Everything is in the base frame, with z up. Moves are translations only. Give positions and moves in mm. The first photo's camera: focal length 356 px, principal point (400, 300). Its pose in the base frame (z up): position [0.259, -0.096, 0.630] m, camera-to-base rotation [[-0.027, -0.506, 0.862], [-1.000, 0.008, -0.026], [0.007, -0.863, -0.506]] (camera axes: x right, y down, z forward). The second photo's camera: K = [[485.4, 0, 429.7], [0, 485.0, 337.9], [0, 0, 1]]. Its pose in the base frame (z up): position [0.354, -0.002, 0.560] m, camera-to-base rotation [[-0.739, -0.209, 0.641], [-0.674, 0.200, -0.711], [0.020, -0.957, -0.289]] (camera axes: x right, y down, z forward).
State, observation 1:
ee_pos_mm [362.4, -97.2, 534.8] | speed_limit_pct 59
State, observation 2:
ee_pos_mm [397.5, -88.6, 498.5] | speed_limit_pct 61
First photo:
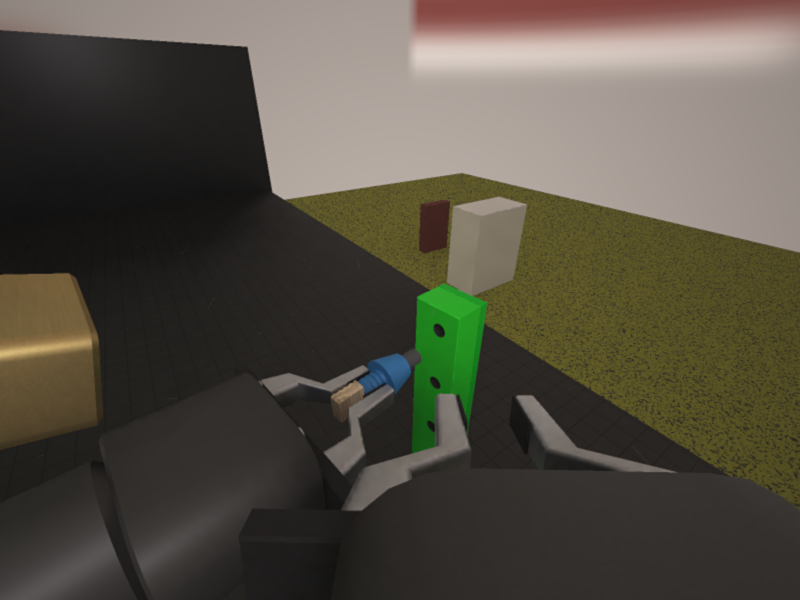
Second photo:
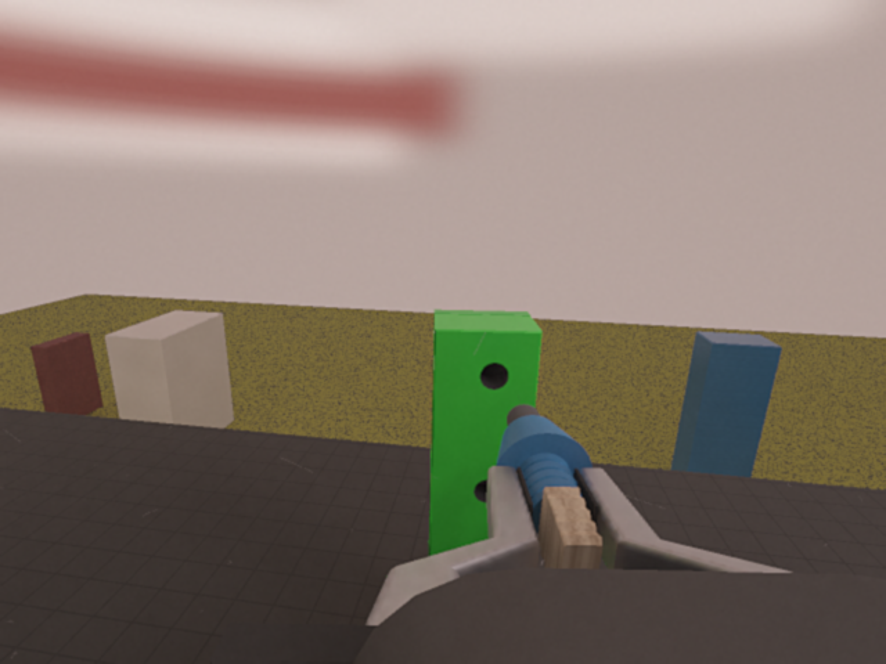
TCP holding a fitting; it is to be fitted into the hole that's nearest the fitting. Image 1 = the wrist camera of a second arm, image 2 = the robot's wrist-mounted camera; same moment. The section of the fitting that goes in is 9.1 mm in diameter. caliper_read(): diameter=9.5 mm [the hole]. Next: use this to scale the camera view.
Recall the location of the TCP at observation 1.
[362.4, -97.2, 534.8]
